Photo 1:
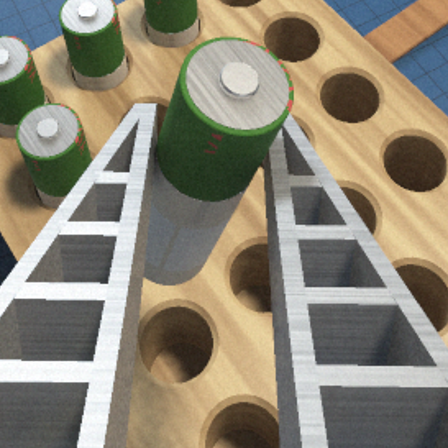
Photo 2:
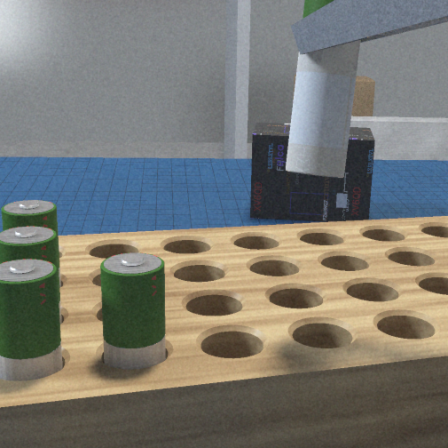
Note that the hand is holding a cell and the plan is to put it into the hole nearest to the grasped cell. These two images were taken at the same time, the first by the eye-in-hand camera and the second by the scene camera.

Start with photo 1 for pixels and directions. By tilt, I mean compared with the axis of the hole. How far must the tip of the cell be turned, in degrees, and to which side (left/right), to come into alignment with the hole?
13 degrees, right
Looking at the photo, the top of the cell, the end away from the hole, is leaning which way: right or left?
right
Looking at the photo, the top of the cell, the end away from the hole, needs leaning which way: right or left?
left
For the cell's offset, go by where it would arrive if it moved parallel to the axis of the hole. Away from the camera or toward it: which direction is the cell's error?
Away from the camera.
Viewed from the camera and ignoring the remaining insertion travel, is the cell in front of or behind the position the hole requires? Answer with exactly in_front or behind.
behind
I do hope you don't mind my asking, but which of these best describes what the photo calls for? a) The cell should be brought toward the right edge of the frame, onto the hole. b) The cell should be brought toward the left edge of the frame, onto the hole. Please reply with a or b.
b
